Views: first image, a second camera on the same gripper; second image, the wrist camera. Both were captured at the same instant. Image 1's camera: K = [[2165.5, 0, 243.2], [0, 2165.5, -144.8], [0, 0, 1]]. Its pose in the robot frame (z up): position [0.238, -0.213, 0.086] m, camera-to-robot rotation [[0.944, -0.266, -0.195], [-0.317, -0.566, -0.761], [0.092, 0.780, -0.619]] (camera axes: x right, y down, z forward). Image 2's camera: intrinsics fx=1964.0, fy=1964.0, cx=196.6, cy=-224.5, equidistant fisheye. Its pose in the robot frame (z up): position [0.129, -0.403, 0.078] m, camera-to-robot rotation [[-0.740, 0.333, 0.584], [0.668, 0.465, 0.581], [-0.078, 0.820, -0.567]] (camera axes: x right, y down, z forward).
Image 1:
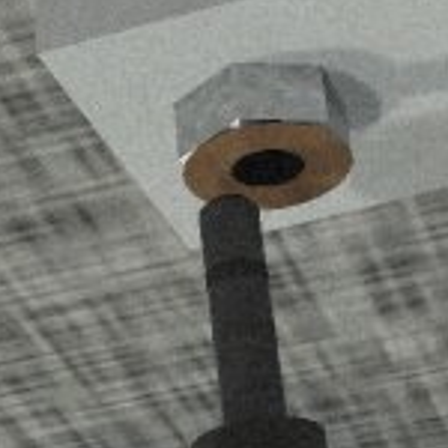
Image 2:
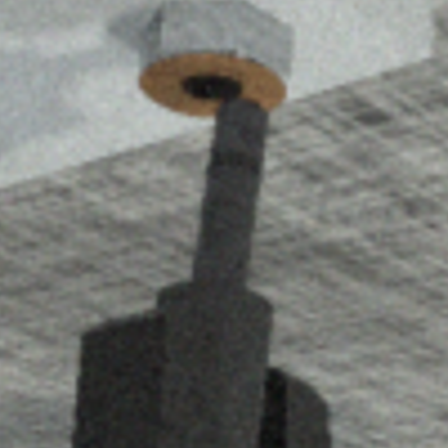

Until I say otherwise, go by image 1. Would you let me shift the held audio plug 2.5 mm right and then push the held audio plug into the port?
No. Swing the held audio plug's rear end 4 degrees to the near side, pivoting on its tip. Then make that move, and push it straight in.
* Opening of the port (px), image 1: (267, 167)
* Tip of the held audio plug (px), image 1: (227, 203)
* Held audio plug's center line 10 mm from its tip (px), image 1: (248, 369)
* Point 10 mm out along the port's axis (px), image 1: (285, 326)
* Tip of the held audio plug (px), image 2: (243, 106)
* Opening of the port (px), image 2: (212, 87)
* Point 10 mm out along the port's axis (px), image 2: (201, 228)
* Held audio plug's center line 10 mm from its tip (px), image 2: (223, 246)
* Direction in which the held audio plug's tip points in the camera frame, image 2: [0.13, -0.78, 0.61]
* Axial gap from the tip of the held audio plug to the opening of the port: 1.9 mm
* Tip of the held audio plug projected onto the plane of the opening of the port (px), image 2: (245, 80)
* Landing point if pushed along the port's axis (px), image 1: (224, 174)

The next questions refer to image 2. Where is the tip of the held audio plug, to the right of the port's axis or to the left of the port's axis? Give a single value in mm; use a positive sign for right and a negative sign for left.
2.1

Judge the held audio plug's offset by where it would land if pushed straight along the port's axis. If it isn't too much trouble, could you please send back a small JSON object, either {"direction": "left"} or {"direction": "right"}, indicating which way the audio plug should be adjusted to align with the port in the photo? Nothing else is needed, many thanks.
{"direction": "left"}
